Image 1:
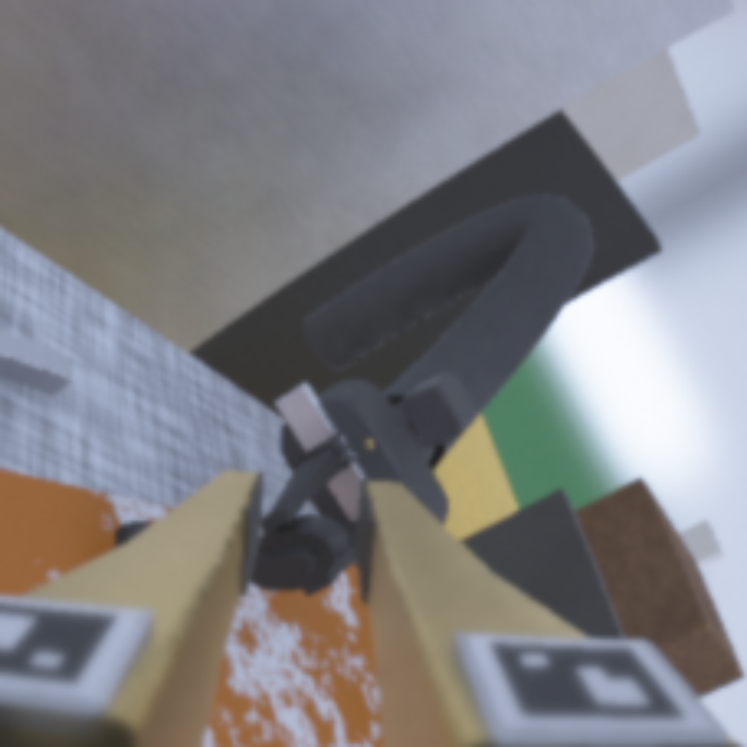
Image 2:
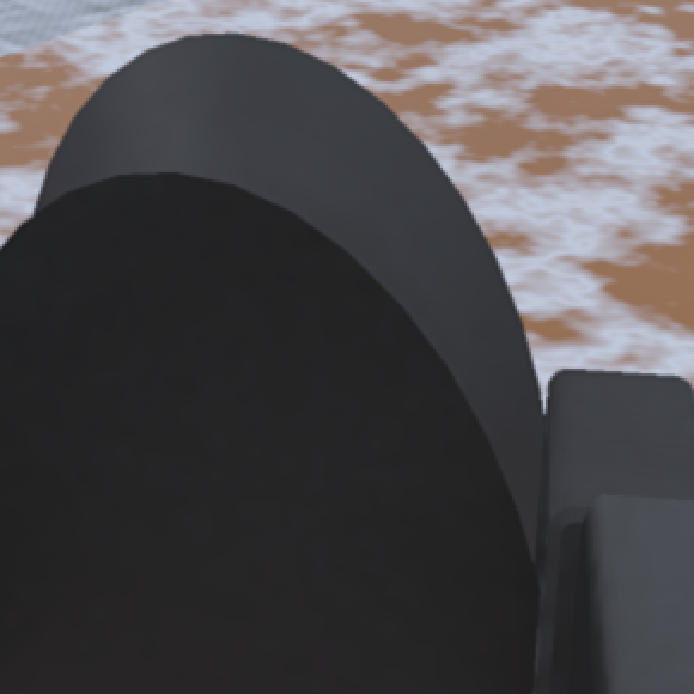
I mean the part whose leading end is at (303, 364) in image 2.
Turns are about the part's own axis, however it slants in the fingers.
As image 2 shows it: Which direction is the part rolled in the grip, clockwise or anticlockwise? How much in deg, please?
anticlockwise, 15 degrees
